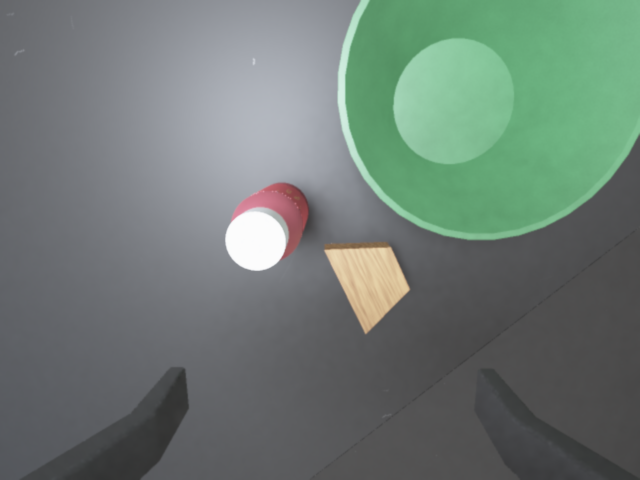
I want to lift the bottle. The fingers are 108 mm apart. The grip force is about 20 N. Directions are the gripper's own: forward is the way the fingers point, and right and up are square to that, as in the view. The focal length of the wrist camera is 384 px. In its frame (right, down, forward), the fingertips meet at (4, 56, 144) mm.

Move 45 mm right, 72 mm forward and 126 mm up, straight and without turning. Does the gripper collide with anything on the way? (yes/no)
no

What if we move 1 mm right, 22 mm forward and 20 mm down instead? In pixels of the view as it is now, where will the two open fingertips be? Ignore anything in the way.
(211, 399) and (455, 401)

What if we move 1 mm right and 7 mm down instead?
(192, 404) and (478, 406)

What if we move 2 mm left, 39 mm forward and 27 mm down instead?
(217, 390) and (437, 391)

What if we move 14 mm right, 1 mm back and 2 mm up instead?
(222, 385) and (514, 386)

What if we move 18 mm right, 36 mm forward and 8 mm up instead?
(251, 326) and (487, 327)

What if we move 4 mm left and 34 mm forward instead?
(205, 344) and (439, 345)
